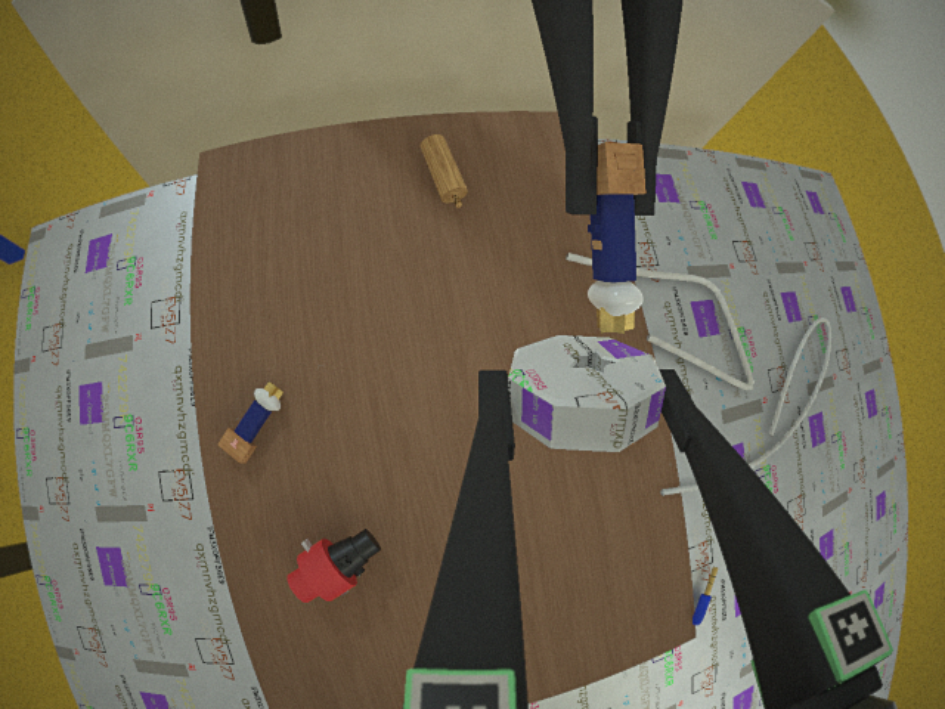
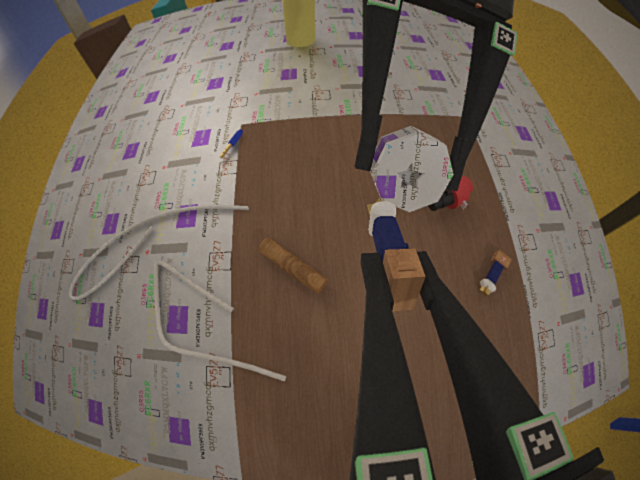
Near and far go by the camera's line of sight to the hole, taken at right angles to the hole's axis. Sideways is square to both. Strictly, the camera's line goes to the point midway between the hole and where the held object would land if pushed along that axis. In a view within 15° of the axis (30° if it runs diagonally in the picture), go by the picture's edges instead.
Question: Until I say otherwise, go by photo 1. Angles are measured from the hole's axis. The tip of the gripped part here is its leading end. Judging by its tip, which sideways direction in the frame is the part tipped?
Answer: Right
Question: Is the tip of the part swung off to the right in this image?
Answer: Yes.
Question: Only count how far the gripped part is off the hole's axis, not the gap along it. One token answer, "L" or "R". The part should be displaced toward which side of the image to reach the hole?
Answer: L
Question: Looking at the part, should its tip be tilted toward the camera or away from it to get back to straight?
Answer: away
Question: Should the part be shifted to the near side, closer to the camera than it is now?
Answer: Yes
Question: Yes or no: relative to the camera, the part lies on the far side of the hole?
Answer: Yes
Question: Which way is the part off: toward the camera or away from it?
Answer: Away from the camera, 25.7 mm.
